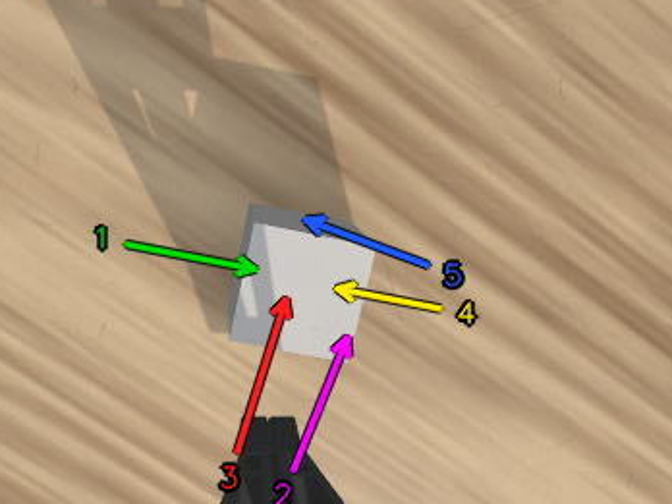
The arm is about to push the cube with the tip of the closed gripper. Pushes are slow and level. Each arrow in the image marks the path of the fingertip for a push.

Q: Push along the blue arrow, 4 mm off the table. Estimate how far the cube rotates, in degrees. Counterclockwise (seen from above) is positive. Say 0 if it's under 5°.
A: 45
